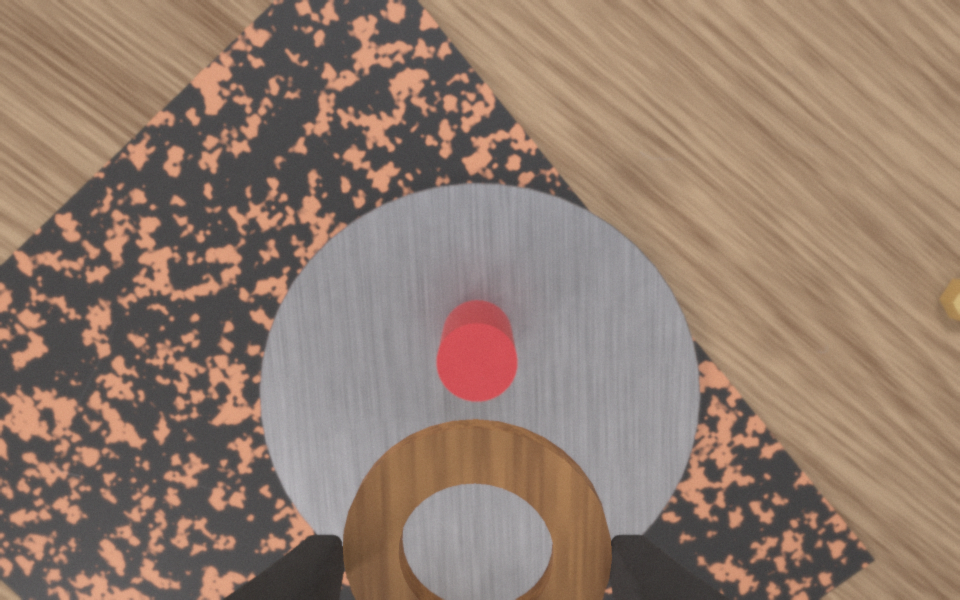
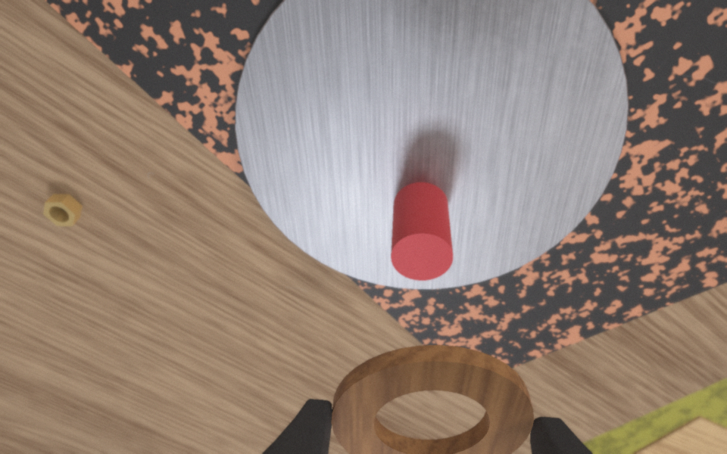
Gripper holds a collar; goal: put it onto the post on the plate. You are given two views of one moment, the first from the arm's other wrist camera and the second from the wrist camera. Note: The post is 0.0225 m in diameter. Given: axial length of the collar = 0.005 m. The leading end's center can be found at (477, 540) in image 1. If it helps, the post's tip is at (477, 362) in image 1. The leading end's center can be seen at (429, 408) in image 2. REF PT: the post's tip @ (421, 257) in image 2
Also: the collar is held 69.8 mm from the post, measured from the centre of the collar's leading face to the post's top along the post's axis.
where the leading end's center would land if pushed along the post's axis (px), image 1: (478, 406)
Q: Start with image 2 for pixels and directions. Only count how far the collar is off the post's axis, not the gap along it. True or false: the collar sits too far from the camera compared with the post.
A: False
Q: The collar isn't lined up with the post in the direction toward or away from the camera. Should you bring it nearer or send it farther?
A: Farther
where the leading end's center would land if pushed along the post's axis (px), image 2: (423, 230)
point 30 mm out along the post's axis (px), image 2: (423, 320)
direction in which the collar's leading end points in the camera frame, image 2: [0.03, -0.60, 0.80]
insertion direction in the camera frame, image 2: [0.08, -0.61, 0.79]
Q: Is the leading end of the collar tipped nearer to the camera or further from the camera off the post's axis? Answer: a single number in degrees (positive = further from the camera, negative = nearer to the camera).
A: 0.4
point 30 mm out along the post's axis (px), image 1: (476, 399)
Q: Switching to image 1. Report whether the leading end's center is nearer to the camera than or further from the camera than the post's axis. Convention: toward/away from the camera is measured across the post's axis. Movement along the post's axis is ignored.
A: further
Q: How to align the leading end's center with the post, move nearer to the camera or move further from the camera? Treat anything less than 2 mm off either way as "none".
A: nearer
